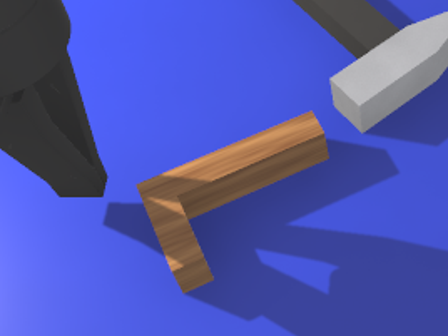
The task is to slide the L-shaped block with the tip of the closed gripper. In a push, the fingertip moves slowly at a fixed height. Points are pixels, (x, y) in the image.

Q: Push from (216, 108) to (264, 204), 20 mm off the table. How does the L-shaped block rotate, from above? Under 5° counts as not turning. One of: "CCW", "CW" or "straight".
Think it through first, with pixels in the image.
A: In the image, it goes mostly down.
The center of mass is at (220, 191). Projected to the push's height, it's at (217, 184).
The push's line passes right of the center of mass.
Pushing down, right of the center of mass, turns it clockwise.
Answer: CW
